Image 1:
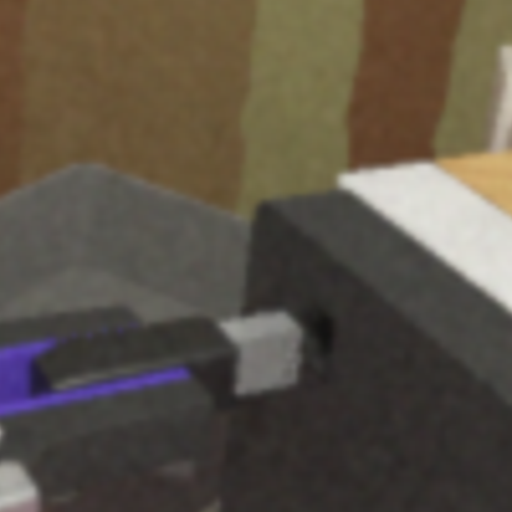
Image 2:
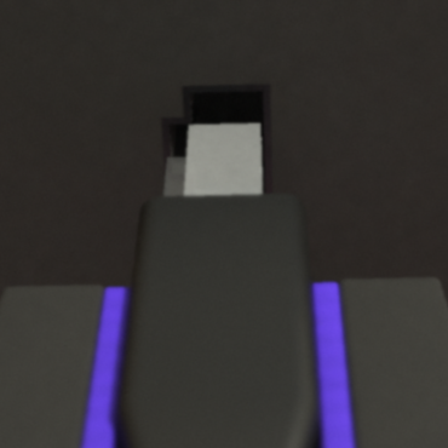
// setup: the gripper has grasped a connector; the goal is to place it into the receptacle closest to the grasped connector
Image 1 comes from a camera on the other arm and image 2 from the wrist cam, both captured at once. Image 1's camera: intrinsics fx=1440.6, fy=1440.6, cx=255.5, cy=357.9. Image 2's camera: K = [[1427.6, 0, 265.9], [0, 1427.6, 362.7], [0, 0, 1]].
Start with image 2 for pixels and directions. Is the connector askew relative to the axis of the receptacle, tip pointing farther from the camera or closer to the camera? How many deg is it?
closer, 0.1 deg
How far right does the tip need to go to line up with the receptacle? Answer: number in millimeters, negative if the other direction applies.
0.1
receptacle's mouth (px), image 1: (319, 341)
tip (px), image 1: (290, 346)
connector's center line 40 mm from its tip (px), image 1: (92, 386)
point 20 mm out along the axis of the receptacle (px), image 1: (226, 360)
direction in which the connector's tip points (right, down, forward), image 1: [0.86, -0.17, 0.47]
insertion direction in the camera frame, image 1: [0.86, -0.17, 0.47]
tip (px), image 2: (226, 178)
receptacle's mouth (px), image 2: (228, 148)
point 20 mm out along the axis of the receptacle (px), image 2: (226, 254)
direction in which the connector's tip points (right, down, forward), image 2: [-0.01, -0.59, 0.81]
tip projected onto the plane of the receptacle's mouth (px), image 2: (227, 148)
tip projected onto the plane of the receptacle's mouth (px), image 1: (319, 341)
